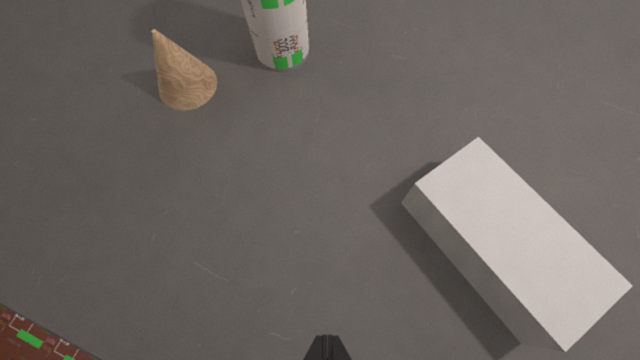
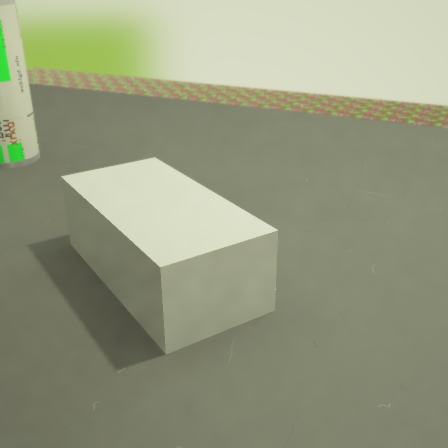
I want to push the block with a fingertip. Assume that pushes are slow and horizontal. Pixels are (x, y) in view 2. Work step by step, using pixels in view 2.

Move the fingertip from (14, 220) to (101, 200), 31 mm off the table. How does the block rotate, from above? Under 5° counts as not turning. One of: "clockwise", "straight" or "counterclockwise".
Center of mass: (159, 238)
Looking along the push, its line passes 48 mm left of the center of mass.
Pushing on the left turns it clockwise.
Answer: clockwise
